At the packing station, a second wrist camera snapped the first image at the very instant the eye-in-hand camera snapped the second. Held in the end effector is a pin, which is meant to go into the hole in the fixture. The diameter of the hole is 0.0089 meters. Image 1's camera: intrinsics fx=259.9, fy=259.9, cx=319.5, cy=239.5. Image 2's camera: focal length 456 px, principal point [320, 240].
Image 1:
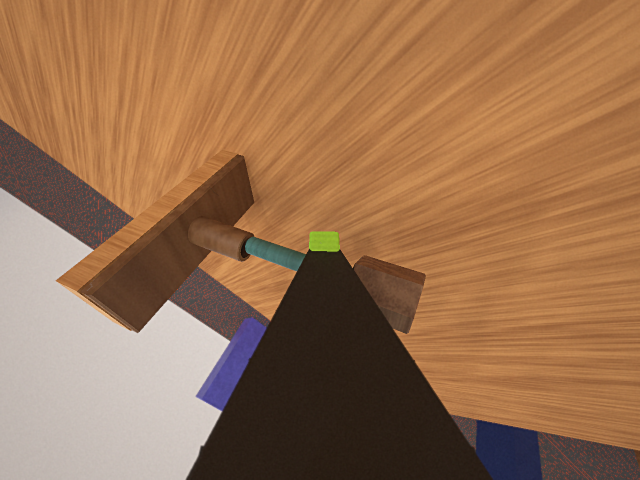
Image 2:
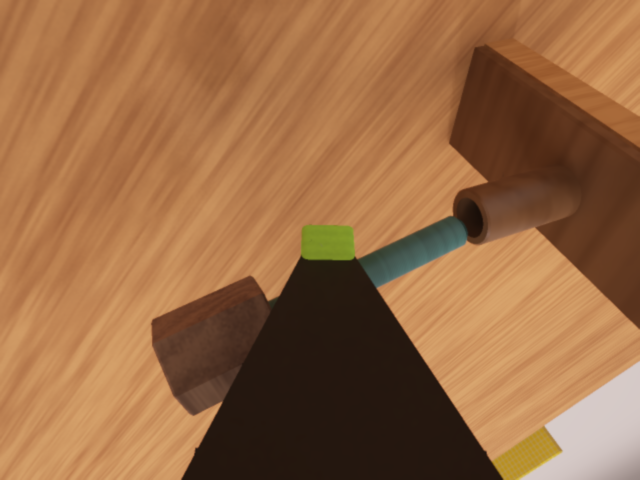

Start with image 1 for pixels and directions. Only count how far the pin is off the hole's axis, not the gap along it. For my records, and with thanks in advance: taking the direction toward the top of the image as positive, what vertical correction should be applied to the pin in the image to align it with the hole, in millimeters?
-1 mm
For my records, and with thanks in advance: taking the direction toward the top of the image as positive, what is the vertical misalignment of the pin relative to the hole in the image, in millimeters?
+1 mm
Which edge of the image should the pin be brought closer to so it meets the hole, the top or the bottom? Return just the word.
bottom
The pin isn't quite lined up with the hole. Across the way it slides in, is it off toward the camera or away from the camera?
toward
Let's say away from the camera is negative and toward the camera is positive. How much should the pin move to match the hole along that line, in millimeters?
-2 mm
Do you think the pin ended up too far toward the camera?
Yes
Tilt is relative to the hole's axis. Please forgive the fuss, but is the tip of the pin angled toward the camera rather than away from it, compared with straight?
No
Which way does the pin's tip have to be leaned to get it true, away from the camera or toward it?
Toward
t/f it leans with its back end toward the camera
true
